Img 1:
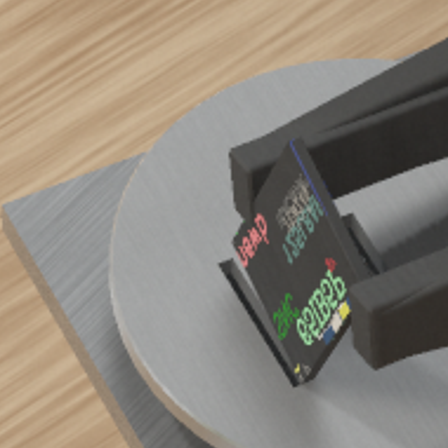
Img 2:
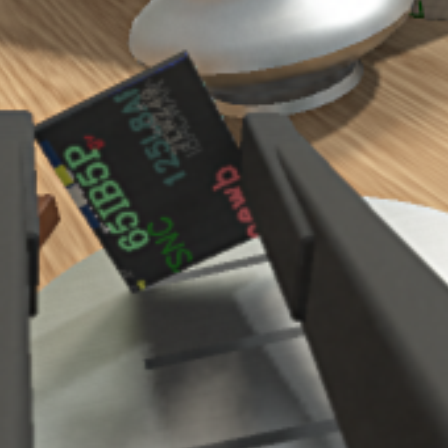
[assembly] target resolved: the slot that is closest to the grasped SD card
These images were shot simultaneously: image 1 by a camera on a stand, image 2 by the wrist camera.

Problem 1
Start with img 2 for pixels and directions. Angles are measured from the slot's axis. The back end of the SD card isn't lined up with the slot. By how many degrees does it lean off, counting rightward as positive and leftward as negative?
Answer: -14°
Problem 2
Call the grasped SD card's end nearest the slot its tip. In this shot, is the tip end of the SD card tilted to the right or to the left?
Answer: It's tilted to the right.
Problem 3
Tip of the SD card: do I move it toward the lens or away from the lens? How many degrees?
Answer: Toward the lens, 6°
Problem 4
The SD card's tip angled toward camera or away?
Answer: away
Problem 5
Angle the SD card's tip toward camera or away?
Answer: toward
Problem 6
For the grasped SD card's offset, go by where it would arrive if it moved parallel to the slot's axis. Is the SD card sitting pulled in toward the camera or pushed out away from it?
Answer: Pulled in toward the camera, 1.1 mm.
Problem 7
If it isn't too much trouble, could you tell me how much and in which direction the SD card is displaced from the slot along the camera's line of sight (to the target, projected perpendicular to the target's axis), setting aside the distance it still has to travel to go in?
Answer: 1.1 mm toward the camera
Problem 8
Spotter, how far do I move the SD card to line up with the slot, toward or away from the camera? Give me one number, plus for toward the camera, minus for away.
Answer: -1.1 mm
